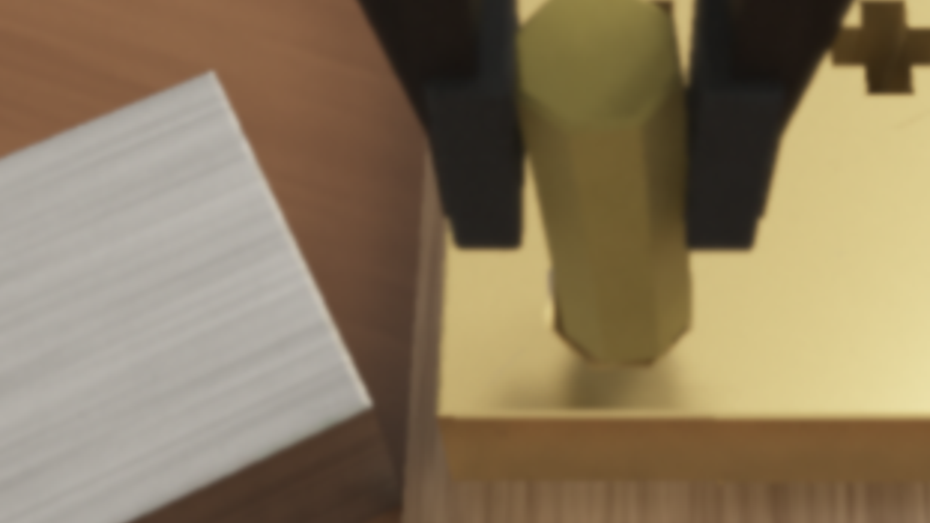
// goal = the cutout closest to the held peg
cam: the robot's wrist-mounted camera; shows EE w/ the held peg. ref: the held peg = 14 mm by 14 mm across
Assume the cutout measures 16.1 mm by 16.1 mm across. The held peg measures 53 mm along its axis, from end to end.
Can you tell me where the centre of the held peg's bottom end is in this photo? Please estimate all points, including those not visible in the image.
[626, 303]
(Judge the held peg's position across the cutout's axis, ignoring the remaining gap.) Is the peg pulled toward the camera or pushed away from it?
pulled
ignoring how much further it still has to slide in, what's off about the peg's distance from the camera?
it's too close
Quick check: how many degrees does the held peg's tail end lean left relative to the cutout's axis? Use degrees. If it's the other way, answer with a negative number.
4
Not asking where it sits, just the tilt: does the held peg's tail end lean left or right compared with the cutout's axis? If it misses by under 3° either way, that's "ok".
Left
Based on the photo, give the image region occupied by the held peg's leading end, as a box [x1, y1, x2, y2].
[567, 250, 685, 359]
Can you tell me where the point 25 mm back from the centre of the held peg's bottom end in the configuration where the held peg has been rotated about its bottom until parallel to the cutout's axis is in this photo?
[630, 202]
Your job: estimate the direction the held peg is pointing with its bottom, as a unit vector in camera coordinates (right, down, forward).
[0.05, 0.47, 0.88]
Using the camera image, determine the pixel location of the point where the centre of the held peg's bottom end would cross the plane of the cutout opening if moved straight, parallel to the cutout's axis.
[624, 343]
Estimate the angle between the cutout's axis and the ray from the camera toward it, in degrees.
23
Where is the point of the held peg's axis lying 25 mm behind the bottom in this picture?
[613, 202]
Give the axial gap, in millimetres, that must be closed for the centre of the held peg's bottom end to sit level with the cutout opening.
11.7 mm
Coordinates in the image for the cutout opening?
[620, 299]
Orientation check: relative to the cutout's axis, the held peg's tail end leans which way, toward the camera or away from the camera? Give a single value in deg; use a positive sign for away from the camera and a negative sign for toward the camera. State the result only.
0
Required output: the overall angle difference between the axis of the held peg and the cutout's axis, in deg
4
